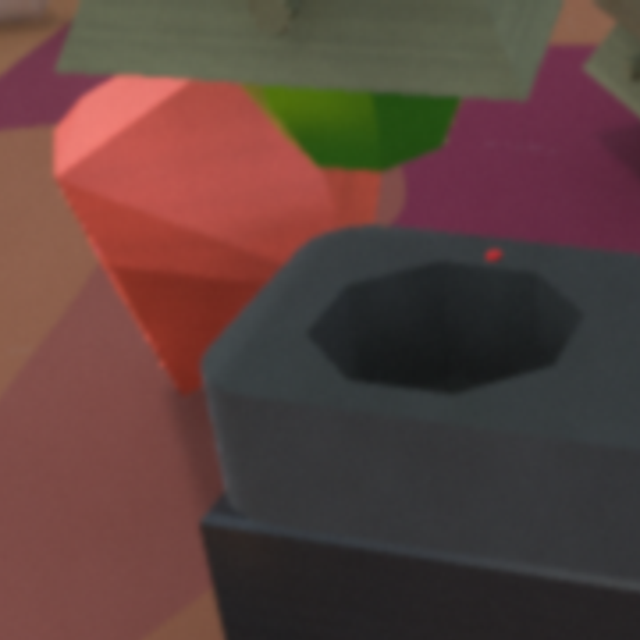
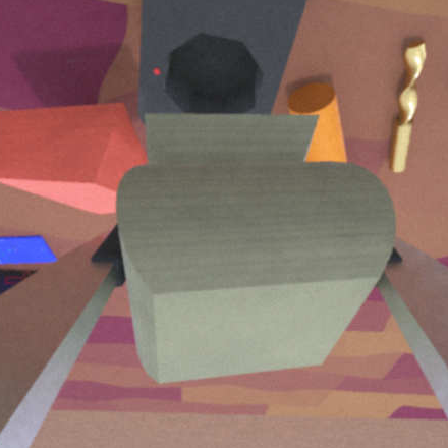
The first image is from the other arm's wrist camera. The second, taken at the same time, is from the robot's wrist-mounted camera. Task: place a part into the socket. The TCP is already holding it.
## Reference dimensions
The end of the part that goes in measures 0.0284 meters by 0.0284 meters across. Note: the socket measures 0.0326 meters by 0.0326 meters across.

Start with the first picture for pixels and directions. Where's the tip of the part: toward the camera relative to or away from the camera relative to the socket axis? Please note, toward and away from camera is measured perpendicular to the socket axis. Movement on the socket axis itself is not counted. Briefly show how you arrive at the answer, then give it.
The first picture: tip at (371, 124), socket at (446, 323)
The second picture: tip at (219, 145), socket at (213, 82)
Let g be the gap along the axis, d the offset away from the first picture's camera, and s the offset to the right in the first picture
s ≈ -6.4 mm
In the first picture it looks 22.2 mm out along the axis: 0.89 g + 0.46 d + 0.01 s = 22.2
In the second picture it looks 3.6 mm across the axis (right is positive): -0.95 d - 0.32 s = 3.6
Solving: g = 25.9 mm, d = -1.6 mm
Answer: Toward
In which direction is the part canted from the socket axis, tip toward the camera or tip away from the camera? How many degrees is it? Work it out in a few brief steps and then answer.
If it were straight, the part would be seen about 69° from end-on
It's seen about 60° from end-on
Its rear end leans 69 - 60 = 9° toward the camera, so its tip points away from the camera
Answer: 9° away
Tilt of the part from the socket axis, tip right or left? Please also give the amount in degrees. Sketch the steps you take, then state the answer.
Tip at (371, 124)
10 mm back along its center line: (357, 38)
If it were straight, that would be at (361, 31)
The difference has a component of 4.6 px left
At about 9.17 px/mm, that's 4.6 / 9.17 = 0.5 mm
Its rear end leans asin(0.5 / 10) = 3° that way, so its tip points right
Answer: 3° right
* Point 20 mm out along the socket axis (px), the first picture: (431, 165)
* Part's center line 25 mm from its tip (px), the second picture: (230, 204)
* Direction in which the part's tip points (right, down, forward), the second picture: [-0.16, -0.77, 0.62]
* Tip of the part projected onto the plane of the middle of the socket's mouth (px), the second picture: (222, 97)
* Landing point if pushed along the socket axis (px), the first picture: (395, 333)
